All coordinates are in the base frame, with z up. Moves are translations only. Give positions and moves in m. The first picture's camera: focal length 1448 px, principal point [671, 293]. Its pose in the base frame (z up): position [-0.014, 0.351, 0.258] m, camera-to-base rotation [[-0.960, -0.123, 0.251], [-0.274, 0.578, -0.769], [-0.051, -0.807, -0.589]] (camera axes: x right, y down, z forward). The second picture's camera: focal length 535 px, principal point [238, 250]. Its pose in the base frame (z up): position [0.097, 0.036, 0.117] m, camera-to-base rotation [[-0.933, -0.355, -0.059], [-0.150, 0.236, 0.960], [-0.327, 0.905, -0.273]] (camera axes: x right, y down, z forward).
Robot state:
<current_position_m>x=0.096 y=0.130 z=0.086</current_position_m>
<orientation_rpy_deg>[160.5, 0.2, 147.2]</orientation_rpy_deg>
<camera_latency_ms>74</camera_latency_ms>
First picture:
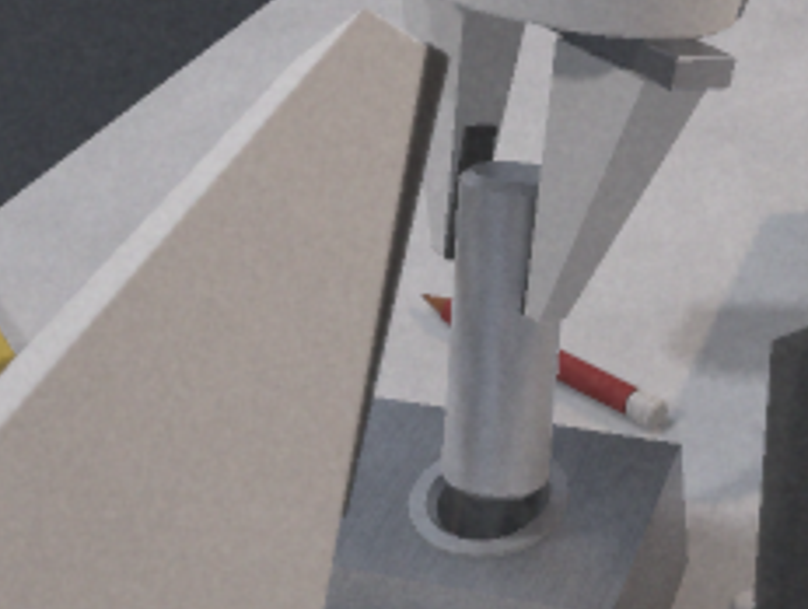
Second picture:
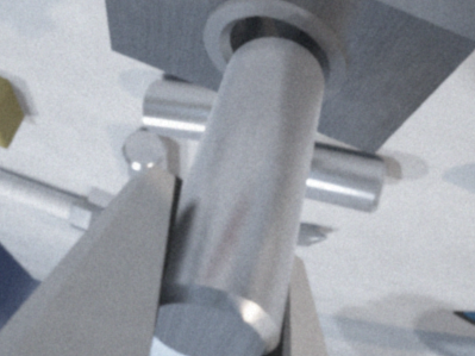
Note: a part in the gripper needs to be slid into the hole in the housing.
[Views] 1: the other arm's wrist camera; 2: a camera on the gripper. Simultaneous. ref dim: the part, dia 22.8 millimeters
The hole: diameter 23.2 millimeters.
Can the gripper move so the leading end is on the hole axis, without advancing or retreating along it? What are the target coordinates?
x=0.098 y=0.130 z=0.086
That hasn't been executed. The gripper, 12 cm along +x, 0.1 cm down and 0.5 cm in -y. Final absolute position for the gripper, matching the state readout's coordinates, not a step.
x=0.216 y=0.125 z=0.085
